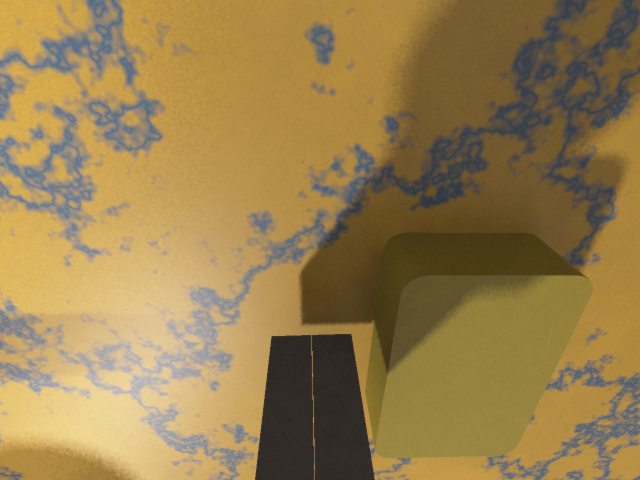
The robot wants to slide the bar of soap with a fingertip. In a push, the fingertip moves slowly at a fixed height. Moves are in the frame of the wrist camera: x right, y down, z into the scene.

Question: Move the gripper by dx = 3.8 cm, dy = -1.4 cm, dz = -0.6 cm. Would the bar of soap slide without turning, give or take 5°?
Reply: No

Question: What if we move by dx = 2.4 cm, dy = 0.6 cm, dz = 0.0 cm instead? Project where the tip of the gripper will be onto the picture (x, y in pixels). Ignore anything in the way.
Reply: (383, 374)
